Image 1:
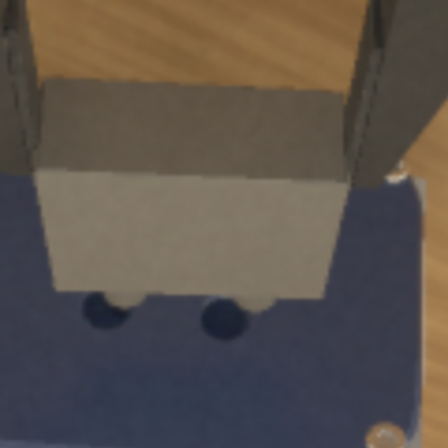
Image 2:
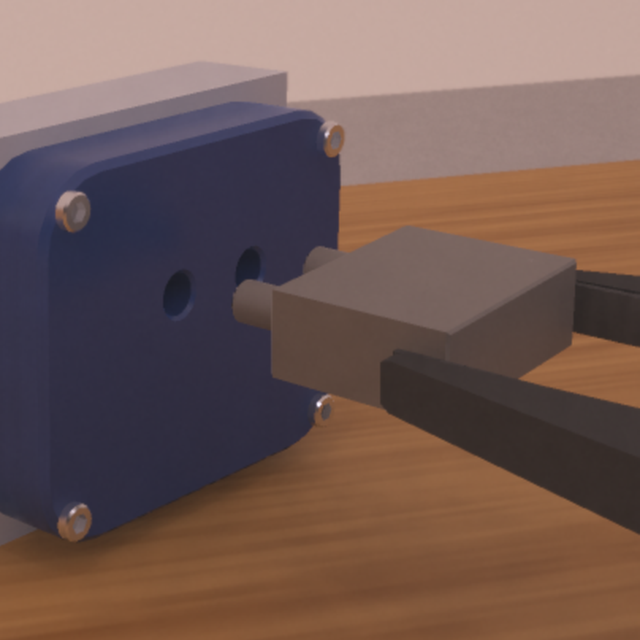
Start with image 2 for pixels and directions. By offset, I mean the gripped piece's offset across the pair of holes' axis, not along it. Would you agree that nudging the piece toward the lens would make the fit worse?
Yes
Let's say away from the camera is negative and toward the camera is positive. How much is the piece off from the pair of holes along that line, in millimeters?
+4.5 mm
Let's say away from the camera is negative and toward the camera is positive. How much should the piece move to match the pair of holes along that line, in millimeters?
-4.5 mm
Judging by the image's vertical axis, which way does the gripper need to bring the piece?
Down
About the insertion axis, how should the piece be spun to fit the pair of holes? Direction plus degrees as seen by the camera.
CW 4°
